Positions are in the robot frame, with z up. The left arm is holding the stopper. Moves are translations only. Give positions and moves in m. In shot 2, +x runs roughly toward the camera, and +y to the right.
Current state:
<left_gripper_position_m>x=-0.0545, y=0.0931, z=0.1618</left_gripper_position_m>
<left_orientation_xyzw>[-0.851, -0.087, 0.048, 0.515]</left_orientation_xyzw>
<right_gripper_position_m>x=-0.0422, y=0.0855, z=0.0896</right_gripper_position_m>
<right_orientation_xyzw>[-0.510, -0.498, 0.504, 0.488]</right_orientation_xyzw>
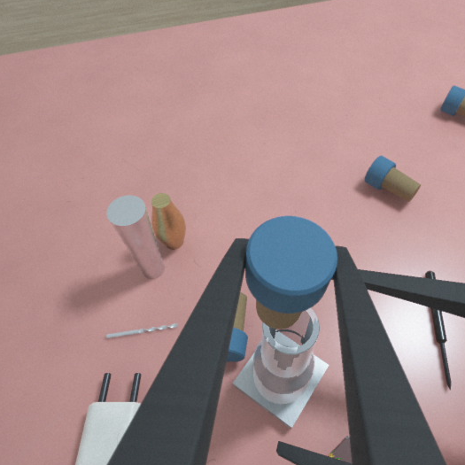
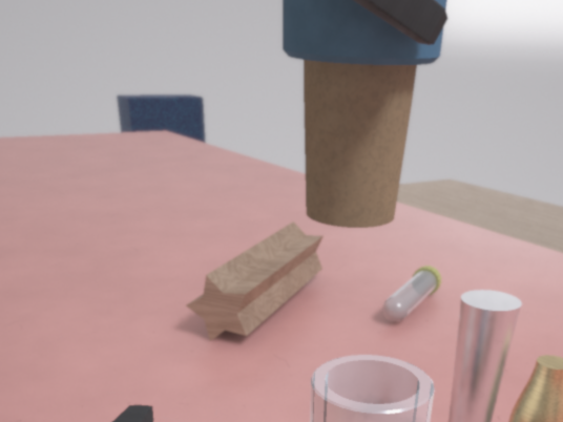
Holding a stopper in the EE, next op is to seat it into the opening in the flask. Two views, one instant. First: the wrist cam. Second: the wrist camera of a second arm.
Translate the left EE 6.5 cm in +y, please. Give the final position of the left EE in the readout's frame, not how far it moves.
x=-0.0545, y=0.1581, z=0.1618

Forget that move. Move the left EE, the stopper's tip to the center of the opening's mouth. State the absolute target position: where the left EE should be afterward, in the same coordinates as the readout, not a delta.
x=-0.0490, y=0.0998, z=0.1284
